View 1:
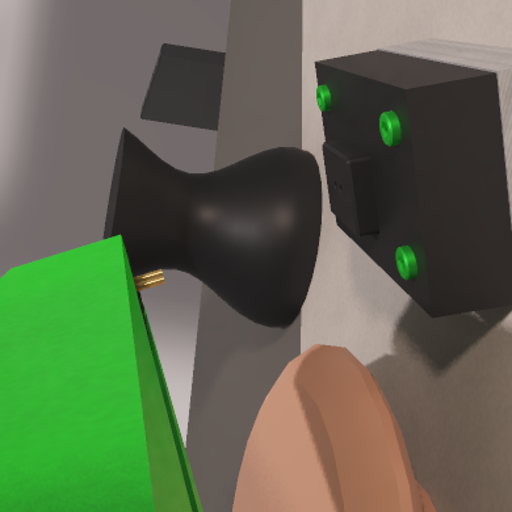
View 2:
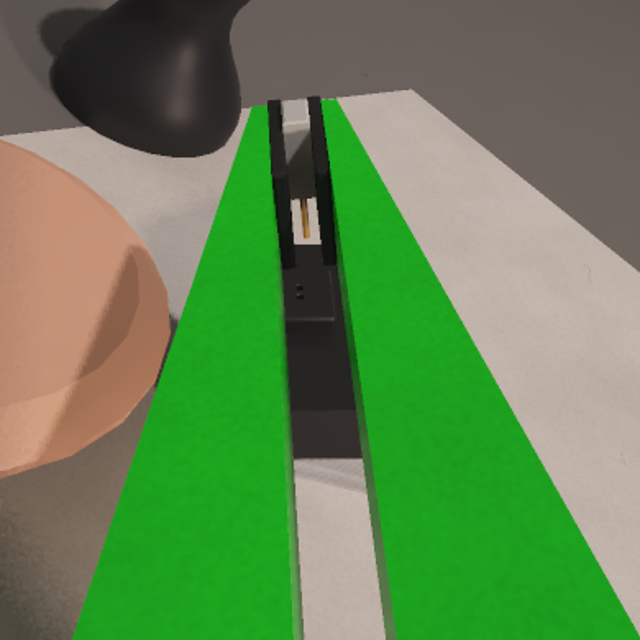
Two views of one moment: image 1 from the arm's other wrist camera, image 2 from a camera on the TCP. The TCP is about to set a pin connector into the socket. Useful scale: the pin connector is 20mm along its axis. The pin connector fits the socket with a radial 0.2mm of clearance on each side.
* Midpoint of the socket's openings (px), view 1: [338, 187]
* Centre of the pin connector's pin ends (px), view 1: [163, 275]
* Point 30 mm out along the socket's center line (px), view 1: [140, 222]
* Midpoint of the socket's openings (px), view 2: [299, 291]
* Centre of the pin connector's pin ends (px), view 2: [306, 231]
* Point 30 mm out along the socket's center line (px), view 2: [308, 143]
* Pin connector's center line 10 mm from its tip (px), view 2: [300, 172]
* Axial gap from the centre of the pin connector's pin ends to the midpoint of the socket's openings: 28.3 mm
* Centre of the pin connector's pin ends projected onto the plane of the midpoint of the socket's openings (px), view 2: [297, 379]
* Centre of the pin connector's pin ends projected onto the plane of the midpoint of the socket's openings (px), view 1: [387, 237]
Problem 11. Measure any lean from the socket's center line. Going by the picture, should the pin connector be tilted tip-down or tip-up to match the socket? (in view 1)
tip-down
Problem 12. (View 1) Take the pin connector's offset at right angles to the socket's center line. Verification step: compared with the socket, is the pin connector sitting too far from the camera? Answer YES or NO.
NO
